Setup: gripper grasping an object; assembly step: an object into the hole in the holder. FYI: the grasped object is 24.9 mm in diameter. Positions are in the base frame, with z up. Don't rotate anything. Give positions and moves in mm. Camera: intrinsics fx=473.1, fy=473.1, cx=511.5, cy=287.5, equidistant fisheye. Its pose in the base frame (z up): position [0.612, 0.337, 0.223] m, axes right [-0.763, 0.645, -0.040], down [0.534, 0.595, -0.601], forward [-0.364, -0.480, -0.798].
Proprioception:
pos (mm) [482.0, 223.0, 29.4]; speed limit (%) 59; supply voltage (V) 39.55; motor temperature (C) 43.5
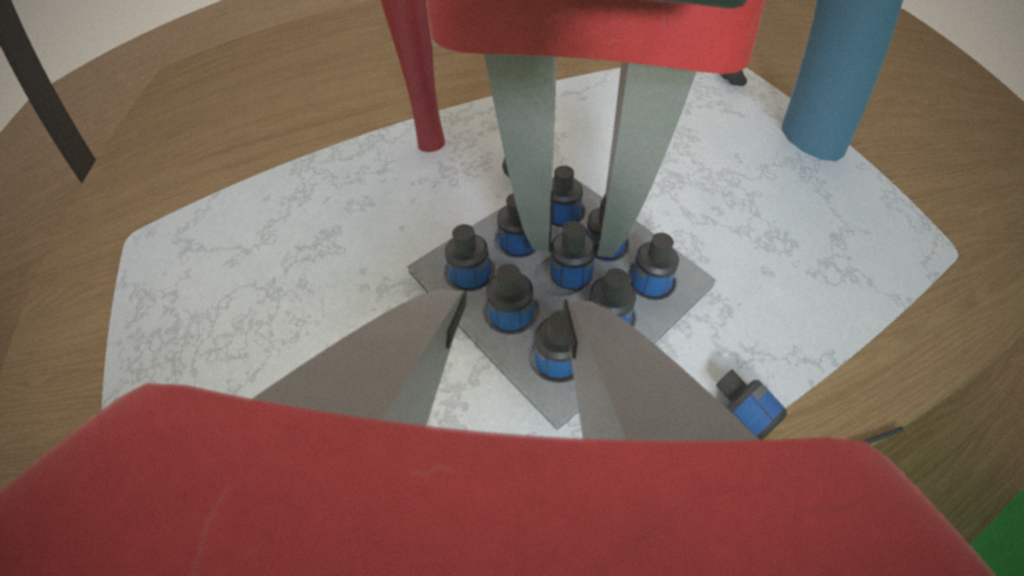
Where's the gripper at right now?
[482.0, 223.0, 29.4]

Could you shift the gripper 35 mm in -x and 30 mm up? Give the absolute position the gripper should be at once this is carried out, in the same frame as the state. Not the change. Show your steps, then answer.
Now at [482.0, 223.0, 29.4]
Move by [-35.0, 0.0, 30.0]
x: 482.0 - 35.0 = 447.0
y: 223.0 + 0.0 = 223.0
z: 29.4 + 30.0 = 59.4
So: [447.0, 223.0, 59.4]
